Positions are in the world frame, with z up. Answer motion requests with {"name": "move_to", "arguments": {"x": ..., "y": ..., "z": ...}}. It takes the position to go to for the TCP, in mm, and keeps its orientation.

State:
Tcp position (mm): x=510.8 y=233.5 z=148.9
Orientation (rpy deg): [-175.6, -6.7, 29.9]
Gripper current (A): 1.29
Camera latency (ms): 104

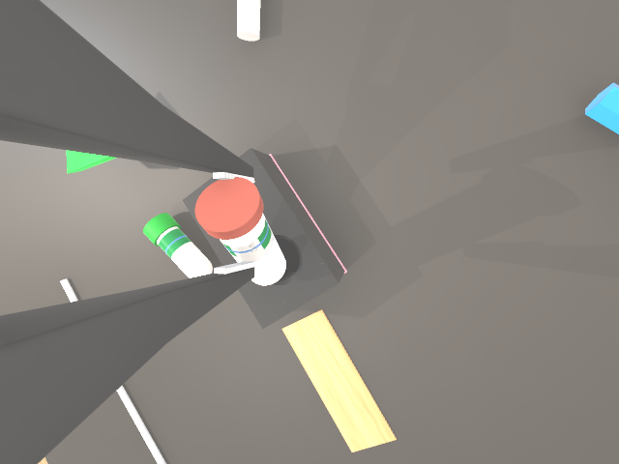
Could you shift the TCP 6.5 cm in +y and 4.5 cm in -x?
{"name": "move_to", "arguments": {"x": 465.8, "y": 298.5, "z": 148.9}}
